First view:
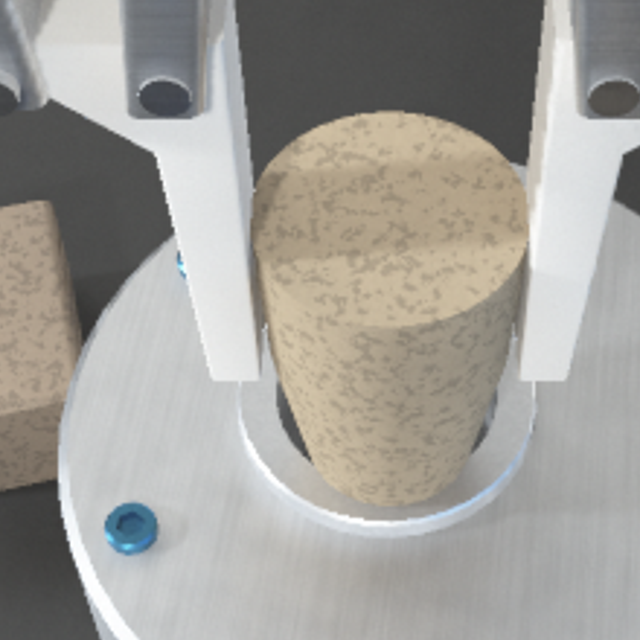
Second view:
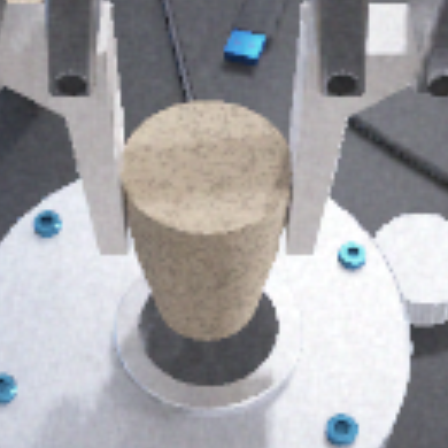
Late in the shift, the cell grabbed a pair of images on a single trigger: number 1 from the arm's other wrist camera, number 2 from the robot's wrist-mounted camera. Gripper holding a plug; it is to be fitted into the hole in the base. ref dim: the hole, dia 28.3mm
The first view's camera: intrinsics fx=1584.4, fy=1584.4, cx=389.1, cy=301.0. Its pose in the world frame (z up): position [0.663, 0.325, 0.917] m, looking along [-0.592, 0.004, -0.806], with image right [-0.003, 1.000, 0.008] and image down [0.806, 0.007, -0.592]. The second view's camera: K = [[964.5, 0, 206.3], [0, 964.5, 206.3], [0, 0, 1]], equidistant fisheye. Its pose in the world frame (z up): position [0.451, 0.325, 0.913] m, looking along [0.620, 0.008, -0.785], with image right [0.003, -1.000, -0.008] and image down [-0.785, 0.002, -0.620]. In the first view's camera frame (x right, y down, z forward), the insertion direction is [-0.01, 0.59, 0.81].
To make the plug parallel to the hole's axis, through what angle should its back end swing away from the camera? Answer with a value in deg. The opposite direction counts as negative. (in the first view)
-1
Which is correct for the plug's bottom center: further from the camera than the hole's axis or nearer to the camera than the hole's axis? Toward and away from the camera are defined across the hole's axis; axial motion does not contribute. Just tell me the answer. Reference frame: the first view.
nearer
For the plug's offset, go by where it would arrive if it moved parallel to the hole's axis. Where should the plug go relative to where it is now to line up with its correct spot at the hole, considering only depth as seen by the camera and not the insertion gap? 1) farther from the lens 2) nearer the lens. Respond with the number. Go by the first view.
1
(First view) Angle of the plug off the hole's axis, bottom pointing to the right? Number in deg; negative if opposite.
0
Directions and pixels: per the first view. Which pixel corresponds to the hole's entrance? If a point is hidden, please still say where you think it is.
[386, 391]
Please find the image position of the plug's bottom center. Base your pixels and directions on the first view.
[389, 433]
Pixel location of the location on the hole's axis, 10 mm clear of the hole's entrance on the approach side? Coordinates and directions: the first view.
[387, 346]
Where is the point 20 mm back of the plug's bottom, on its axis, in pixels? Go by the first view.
[389, 340]
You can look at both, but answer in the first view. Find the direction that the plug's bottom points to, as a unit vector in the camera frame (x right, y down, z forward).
[0.00, 0.61, 0.80]
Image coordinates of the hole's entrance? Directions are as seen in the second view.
[208, 324]
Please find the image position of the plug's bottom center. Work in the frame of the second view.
[206, 296]
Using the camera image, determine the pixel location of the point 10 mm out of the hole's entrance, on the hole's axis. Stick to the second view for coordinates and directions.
[208, 297]
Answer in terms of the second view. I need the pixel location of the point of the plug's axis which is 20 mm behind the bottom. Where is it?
[206, 239]
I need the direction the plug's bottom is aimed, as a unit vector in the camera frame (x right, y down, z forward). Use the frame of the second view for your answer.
[0.00, 0.61, 0.80]
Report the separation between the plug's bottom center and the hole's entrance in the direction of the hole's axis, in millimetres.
0.4
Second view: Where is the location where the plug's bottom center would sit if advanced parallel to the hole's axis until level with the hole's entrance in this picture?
[206, 297]
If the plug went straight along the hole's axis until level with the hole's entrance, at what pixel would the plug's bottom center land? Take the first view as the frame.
[389, 435]
